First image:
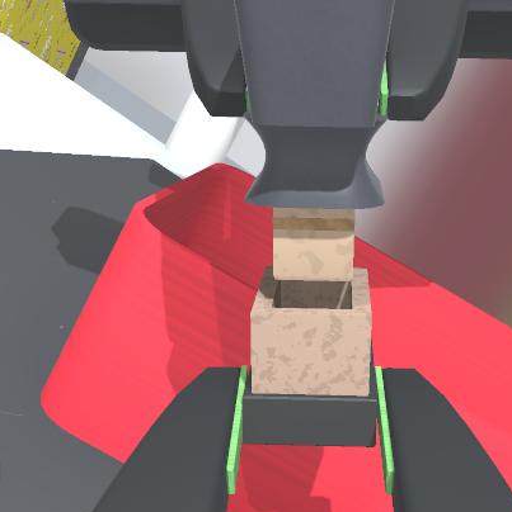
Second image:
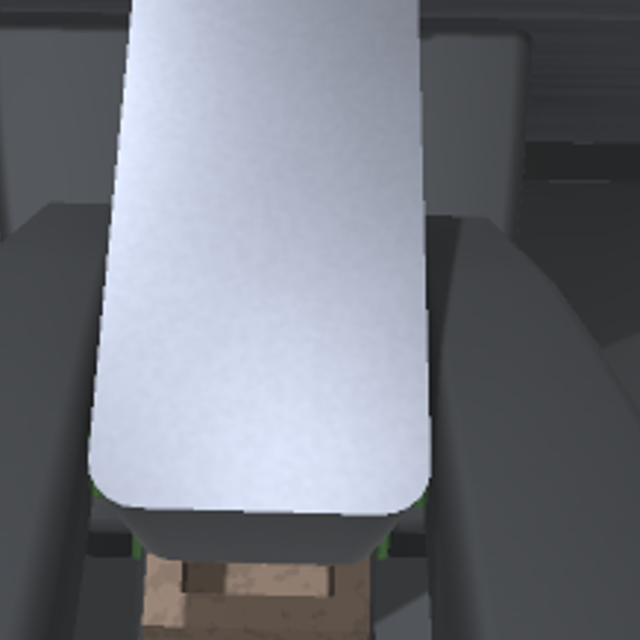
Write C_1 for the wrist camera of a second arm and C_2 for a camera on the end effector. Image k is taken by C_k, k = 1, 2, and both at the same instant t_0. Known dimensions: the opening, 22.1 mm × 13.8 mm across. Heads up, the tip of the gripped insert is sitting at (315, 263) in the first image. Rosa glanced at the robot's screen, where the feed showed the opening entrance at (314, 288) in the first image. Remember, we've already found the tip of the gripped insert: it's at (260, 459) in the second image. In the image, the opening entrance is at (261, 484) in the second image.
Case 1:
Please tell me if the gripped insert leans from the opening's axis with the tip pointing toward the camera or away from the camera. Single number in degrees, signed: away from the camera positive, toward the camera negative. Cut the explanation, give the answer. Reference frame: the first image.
0

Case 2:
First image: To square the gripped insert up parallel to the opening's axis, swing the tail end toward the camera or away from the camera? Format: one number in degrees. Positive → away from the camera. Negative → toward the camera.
0

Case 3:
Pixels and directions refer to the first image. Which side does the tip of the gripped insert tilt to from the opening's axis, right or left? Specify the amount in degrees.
0°
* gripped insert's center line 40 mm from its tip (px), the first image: (318, 30)
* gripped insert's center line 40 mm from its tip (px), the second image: (269, 200)
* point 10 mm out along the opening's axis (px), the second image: (263, 431)
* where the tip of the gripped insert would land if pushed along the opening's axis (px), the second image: (259, 483)
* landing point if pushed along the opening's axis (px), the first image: (314, 288)
